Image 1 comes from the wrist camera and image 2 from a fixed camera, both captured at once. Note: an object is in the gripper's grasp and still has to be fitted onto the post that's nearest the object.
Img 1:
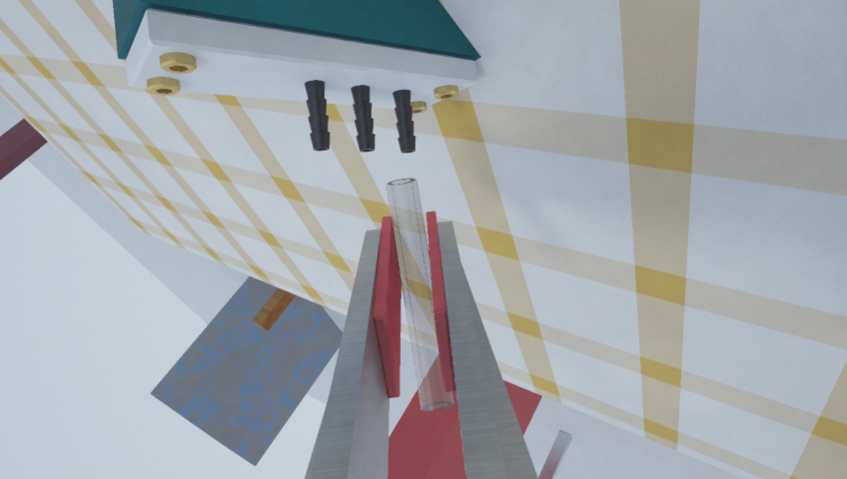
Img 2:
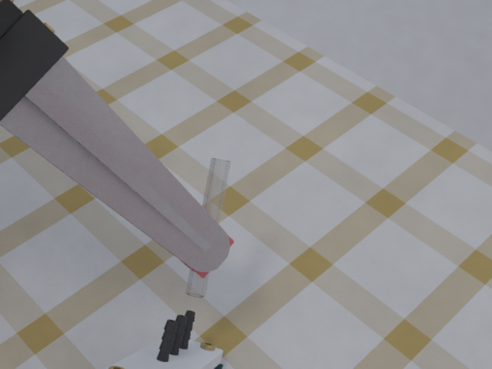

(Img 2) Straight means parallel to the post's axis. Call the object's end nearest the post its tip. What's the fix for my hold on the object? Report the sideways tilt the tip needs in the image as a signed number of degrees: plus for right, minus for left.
-3°
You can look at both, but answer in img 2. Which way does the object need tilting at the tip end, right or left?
Left
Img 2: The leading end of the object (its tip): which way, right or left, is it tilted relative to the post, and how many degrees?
Right, 3°
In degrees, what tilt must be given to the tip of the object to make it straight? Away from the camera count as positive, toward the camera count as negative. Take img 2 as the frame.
+2°
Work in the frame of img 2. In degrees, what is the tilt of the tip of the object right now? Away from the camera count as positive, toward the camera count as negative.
-2°
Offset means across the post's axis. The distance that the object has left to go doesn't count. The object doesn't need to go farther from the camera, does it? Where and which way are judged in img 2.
Yes, it does.
